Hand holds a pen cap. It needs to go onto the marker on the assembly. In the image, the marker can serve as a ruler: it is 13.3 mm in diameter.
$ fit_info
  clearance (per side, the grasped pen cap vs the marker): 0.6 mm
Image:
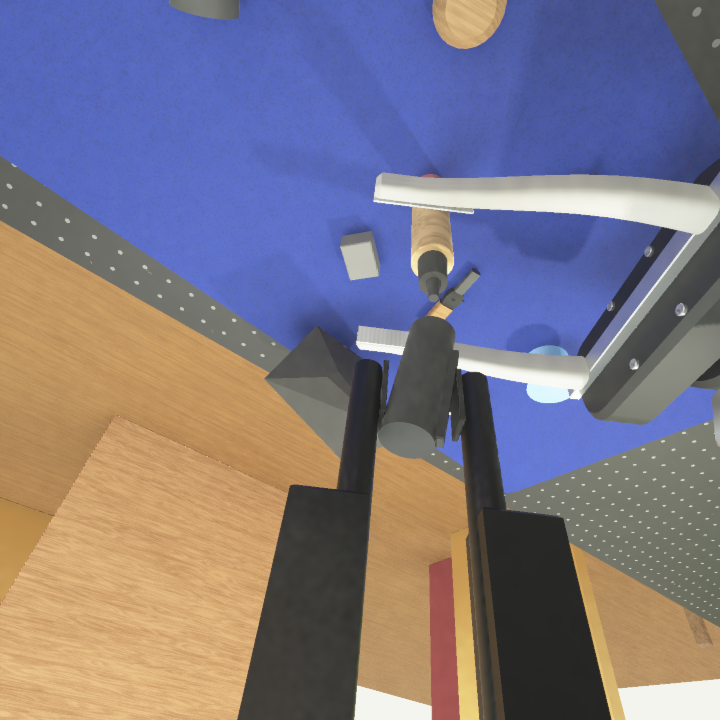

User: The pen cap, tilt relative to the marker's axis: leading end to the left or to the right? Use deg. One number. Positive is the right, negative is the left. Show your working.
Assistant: Leading end at [432, 333]
30 mm back along its center line: [418, 393]
If it were straight, that would be at [434, 395]
The difference has a component of 16.5 px to the left
At about 3.17 px/mm, that's 16.5 / 3.17 = 5.2 mm
Its rear end leans asin(5.2 / 30) = 10° that way, so its leading end points to the right
Answer: 10
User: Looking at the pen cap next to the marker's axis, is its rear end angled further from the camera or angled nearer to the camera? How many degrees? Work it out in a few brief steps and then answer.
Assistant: Leading end at [432, 333]
30 mm back along its center line: [418, 393]
If it were straight, that would be at [434, 395]
The difference has a component of 2.2 px nearer to the camera
At about 2.09 px/mm, that's 2.2 / 2.09 = 1.1 mm
Its rear end leans asin(1.1 / 30) = 2° that way, so its leading end points further from the camera
Answer: 2° nearer
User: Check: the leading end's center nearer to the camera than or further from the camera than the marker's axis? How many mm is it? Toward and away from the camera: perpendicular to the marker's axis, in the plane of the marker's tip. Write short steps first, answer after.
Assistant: Leading end at [432, 333], marker at [433, 298]
Gap along the axis ≈ 23.2 mm
Pushed straight on, it lands at [431, 295]
Its miss has a component of 2.6 px nearer to the camera
Scale that way ≈ 2.02 px/mm
Offset = 2.6 / 2.02 = 1.3 mm
Answer: 1.3 mm nearer
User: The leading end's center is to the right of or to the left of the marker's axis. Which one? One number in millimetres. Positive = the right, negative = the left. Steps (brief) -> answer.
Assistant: Leading end at [432, 333], marker at [433, 298]
Gap along the axis ≈ 23.2 mm
Pushed straight on, it lands at [431, 295]
Its miss has a component of 2.4 px to the left
Scale that way ≈ 2.52 px/mm
Offset = 2.4 / 2.52 = 1.0 mm
Answer: -1.0
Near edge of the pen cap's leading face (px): [432, 315]
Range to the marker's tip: 18.6 cm
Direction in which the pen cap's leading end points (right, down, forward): [0.27, -0.67, 0.69]
